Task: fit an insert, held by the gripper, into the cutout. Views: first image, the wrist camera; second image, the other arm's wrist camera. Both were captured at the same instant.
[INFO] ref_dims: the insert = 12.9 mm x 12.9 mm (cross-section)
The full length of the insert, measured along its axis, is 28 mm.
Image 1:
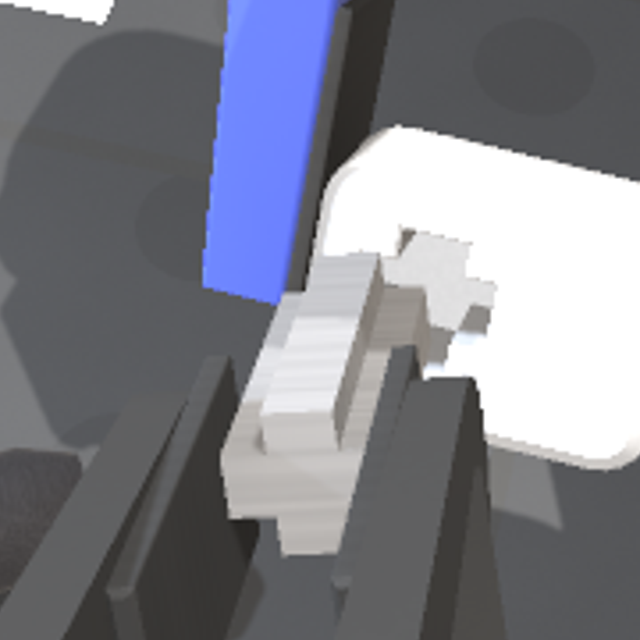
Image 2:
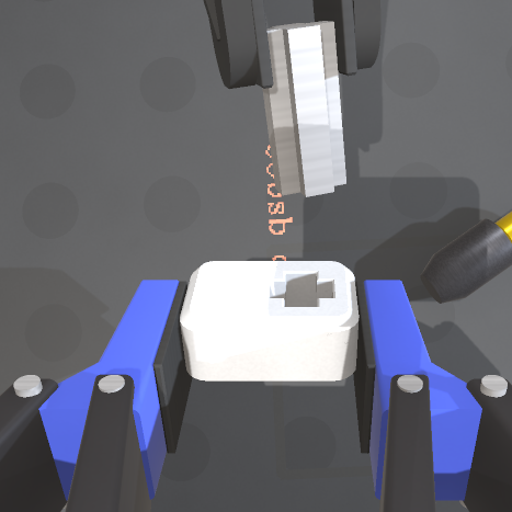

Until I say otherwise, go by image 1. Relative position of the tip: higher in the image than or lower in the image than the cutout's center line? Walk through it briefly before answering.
Tip at [357, 317], cutout at [423, 302]
Gap along the axis ≈ 28.0 mm
Pushed straight in, it lands at [417, 231]
Its miss has a component of 71.3 px toward the top of the picture
Scale that way ≈ 9.15 px/mm
Offset = 71.3 / 9.15 = 7.8 mm
Answer: Higher
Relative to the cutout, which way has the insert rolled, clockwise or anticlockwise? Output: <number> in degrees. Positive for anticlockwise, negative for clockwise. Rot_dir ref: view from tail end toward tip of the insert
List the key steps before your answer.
Across its tip, its midline runs from [287, 320] to [428, 313]
Matched to the cutout, that would run from [287, 303] to [427, 331]
So it's rolled about 16° anticlockwise
Answer: 16
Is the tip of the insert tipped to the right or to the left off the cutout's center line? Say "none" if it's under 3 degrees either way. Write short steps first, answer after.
Tip at [357, 317]
20 mm back along its center line: [323, 429]
If it were straight, that would be at [303, 395]
The difference has a component of 18.1 px to the right
At about 12.07 px/mm, that's 18.1 / 12.07 = 1.5 mm
Its tail end leans asin(1.5 / 20) = 4° that way, so its tip points to the left
Answer: Left
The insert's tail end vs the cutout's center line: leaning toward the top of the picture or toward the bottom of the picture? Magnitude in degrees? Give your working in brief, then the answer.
Tip at [357, 317]
20 mm back along its center line: [323, 429]
If it were straight, that would be at [303, 395]
The difference has a component of 34.3 px toward the bottom of the picture
At about 11.53 px/mm, that's 34.3 / 11.53 = 3.0 mm
Its tail end leans asin(3.0 / 20) = 9° that way, so its tip points toward the top of the picture
Answer: Down, 9 degrees
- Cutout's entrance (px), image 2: [300, 288]
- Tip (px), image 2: [310, 186]
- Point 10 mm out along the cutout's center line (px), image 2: [300, 249]
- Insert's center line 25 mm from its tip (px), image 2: [296, 47]
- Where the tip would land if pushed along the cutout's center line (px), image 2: [310, 306]
